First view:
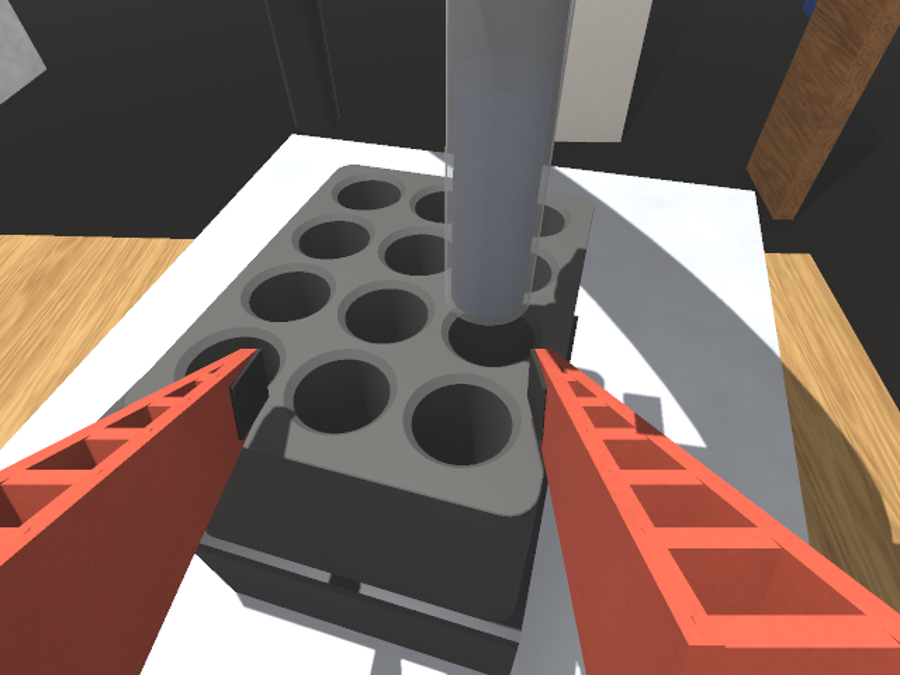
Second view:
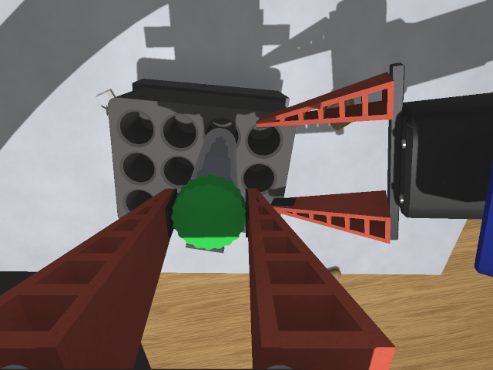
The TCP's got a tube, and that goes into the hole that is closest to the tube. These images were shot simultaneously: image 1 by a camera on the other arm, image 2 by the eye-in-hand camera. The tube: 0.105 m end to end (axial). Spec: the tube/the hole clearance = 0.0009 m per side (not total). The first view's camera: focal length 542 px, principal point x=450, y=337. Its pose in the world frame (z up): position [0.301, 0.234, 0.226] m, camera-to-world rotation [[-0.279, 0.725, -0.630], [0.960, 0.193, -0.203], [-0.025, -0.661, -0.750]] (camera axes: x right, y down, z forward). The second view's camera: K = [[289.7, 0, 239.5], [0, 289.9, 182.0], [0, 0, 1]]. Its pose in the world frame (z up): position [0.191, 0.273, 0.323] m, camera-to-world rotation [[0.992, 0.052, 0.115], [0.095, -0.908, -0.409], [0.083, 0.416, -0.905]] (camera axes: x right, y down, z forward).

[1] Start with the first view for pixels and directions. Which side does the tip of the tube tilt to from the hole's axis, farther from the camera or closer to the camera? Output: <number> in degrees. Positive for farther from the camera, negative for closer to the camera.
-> 1

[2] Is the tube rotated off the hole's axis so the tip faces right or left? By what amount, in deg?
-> left, 1°

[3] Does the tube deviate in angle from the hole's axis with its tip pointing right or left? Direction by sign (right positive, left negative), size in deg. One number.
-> -1

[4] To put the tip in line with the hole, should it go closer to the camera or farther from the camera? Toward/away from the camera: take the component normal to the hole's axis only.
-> closer

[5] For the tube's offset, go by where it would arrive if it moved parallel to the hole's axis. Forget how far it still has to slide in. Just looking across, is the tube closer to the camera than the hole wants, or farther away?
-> farther away
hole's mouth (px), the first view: x=491, y=330
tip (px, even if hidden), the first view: x=487, y=298
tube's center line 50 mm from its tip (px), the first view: x=501, y=114
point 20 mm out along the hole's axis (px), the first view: x=495, y=273
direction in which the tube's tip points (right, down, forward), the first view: [-0.01, 0.70, 0.71]
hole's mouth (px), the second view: x=221, y=136
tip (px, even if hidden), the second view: x=219, y=143
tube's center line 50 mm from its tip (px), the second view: x=216, y=168
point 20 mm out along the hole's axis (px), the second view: x=220, y=144
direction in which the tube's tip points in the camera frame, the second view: [-0.02, -0.40, 0.92]
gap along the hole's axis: 10.6 mm
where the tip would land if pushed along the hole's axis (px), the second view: x=220, y=139
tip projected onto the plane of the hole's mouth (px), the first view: x=485, y=327
